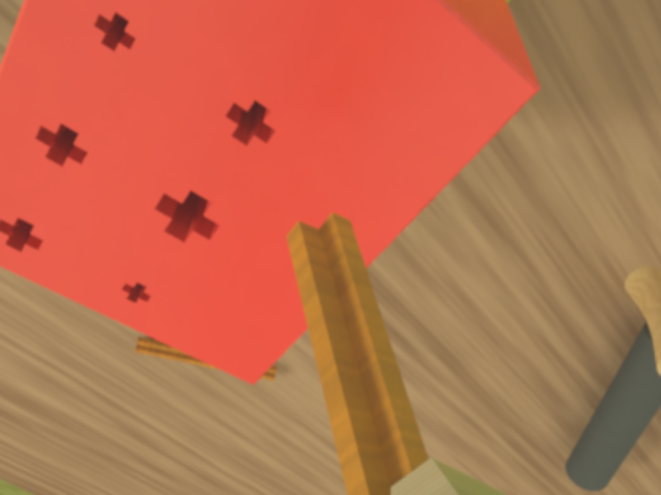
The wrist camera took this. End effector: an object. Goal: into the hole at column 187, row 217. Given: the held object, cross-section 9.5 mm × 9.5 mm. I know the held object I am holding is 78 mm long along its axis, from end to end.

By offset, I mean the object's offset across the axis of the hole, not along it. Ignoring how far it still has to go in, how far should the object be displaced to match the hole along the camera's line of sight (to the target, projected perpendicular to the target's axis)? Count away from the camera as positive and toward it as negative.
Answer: +18 mm
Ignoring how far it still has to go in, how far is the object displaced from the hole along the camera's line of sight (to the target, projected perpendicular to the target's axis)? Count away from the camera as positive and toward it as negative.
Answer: -18 mm
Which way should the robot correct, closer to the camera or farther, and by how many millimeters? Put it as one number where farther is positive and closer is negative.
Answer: +18 mm
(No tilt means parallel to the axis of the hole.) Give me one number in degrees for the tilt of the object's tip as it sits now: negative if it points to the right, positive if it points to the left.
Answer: +15°
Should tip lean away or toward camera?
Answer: away
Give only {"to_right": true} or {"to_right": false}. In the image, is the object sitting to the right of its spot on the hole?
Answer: {"to_right": true}
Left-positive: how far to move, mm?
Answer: 20 mm
